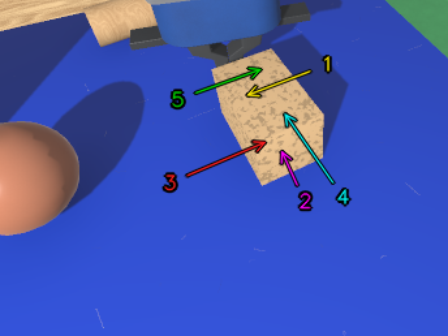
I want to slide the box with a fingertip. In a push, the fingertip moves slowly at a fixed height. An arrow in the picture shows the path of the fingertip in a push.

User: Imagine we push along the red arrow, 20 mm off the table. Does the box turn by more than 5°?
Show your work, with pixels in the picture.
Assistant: The push goes from (187, 175) to (264, 142).
In the picture, it goes mostly right.
The center of mass is at (266, 113).
The push's line passes below the center of mass.
Pushing right, below the center of mass, turns it counterclockwise.
Answer: Yes.
